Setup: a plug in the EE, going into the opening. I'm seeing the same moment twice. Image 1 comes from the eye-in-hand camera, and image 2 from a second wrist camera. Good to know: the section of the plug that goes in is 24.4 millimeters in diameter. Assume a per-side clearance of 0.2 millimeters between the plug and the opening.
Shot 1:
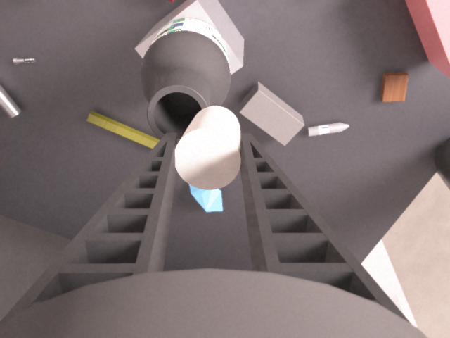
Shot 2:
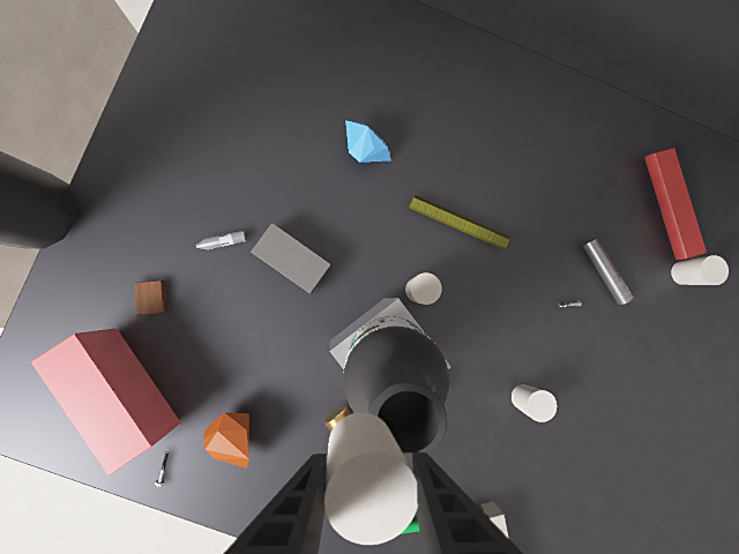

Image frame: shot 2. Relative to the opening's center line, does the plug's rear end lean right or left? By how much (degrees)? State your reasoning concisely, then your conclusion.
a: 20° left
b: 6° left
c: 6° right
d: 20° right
Leading end at (360, 443)
30 mm back along its center line: (369, 487)
If it were straight, that would be at (358, 483)
The difference has a component of 10.2 px right
At about 3.51 px/mm, that's 10.2 / 3.51 = 2.9 mm
Its rear end leans asin(2.9 / 30) = 6° that way, so its leading end points left
Answer: c
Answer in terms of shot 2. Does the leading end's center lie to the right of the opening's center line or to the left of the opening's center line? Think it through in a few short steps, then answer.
Leading end at (360, 443), opening at (407, 422)
Gap along the axis ≈ 19.4 mm
Pushed straight in, it lands at (361, 424)
Its miss has a component of 46.8 px left
Scale that way ≈ 2.53 px/mm
Offset = 46.8 / 2.53 = 18.5 mm
Answer: left
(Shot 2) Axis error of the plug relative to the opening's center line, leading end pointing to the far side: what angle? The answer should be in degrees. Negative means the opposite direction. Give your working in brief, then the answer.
If it were straight, the plug would be seen about 21° from end-on
It's seen about 24° from end-on
Its rear end leans 24 - 21 = 3° to the far side, so its leading end points to the near side
Answer: -3
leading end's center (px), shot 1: (215, 129)
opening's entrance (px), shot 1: (178, 116)
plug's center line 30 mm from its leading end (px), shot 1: (208, 154)
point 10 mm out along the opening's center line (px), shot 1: (176, 123)
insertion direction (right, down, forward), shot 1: [-0.04, -0.46, 0.89]
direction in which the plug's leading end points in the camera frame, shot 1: [0.07, -0.41, 0.91]
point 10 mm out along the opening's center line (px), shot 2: (410, 430)
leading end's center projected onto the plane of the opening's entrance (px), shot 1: (215, 114)
